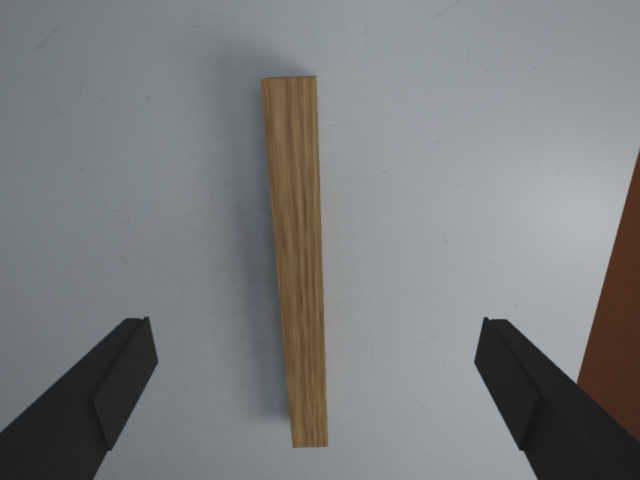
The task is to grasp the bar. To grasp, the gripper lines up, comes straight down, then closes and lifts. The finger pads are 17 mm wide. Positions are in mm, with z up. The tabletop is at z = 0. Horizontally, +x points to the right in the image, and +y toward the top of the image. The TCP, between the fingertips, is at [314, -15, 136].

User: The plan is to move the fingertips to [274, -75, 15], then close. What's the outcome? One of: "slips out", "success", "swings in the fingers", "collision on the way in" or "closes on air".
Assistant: success

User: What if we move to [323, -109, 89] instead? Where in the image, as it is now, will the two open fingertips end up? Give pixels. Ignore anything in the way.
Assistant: [242, 429] and [429, 429]

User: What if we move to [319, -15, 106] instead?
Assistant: [198, 286] and [460, 287]

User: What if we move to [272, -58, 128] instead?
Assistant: [65, 424] and [331, 424]

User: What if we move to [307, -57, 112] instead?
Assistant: [178, 387] and [418, 387]
